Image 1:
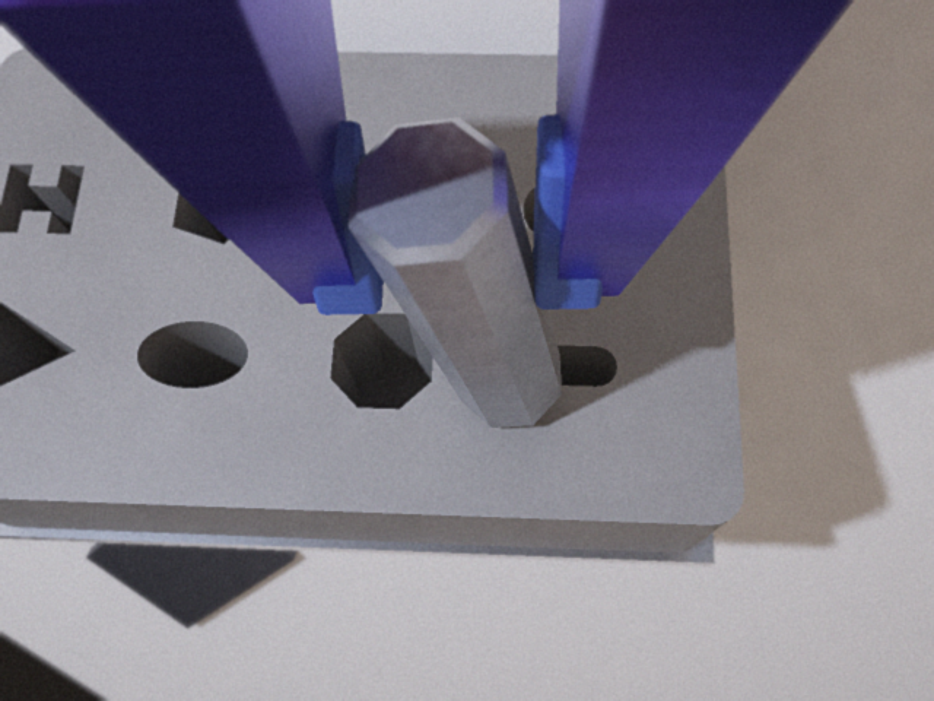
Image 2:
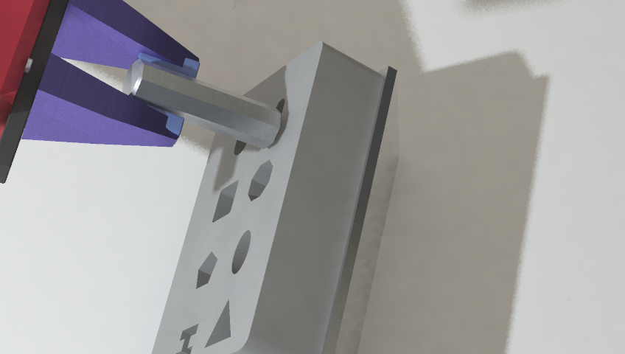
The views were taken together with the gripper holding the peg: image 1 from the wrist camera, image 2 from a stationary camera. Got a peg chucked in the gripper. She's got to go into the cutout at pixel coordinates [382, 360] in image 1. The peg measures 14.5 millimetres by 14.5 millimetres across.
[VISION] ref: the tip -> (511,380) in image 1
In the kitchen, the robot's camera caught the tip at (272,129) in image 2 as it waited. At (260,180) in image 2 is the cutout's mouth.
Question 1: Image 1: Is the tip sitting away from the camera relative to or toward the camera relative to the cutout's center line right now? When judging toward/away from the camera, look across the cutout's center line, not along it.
toward

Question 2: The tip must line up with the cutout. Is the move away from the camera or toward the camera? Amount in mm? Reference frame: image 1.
away, 7 mm

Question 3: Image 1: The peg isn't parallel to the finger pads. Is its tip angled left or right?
right

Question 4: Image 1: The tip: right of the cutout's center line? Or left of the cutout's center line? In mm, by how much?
right, 18 mm

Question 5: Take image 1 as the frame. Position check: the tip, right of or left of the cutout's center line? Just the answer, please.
right

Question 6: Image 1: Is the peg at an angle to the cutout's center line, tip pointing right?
yes

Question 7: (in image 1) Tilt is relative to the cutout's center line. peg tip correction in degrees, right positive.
-8
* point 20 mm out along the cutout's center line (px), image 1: (364,308)
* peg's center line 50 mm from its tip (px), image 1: (440,219)
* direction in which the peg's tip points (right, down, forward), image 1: [0.18, 0.34, 0.92]
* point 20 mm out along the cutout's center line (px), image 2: (212,156)
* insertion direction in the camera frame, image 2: [0.82, 0.41, 0.39]
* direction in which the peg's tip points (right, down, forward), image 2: [0.84, 0.28, 0.46]
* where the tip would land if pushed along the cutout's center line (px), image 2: (277,131)
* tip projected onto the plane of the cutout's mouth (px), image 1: (511,384)
